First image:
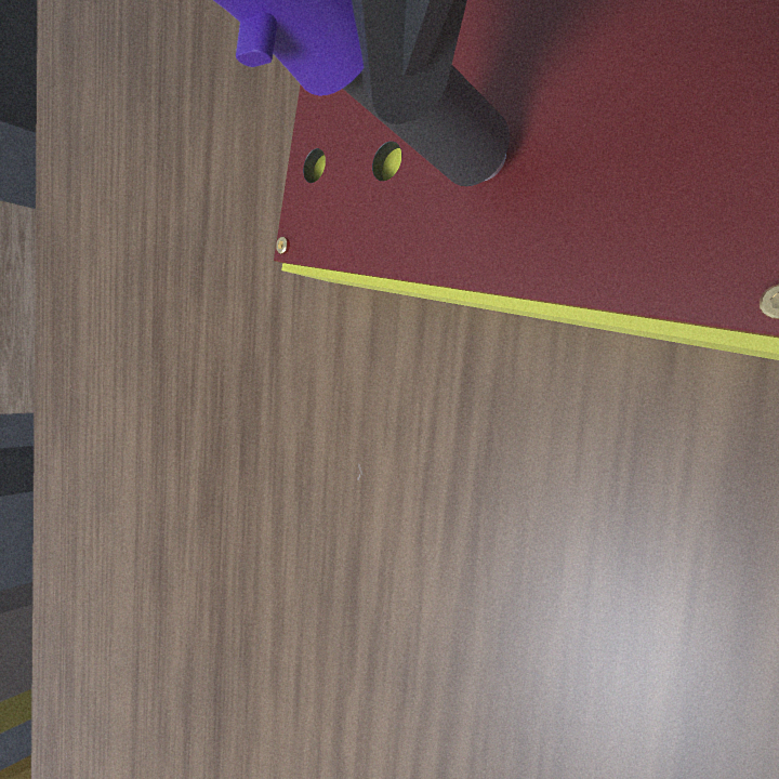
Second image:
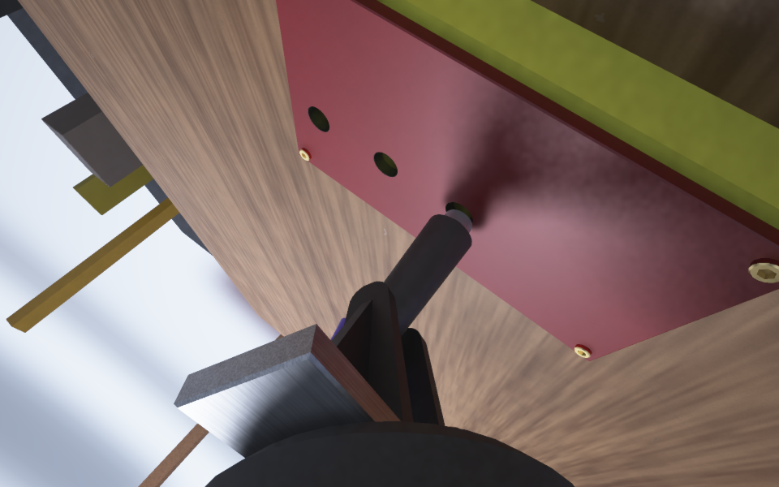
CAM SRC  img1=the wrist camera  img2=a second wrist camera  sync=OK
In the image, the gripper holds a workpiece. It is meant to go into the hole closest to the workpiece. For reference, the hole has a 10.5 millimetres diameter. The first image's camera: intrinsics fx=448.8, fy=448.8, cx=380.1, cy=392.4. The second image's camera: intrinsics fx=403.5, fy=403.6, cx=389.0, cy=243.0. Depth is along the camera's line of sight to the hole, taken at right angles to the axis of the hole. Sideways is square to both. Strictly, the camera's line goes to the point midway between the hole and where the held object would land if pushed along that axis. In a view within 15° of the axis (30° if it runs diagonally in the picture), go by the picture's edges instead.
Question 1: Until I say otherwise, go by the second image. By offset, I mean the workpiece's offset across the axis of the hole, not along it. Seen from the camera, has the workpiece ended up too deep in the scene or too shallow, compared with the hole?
Too deep
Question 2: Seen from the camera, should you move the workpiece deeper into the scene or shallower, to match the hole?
Shallower
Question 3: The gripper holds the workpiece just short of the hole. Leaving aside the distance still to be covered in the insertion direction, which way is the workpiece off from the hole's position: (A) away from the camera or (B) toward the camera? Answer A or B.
A
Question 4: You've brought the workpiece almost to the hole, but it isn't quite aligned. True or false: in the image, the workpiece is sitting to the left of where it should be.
False
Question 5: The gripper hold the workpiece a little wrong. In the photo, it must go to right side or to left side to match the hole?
Left side
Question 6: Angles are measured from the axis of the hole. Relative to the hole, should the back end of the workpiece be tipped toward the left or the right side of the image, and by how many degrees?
Toward the left side, 2 degrees
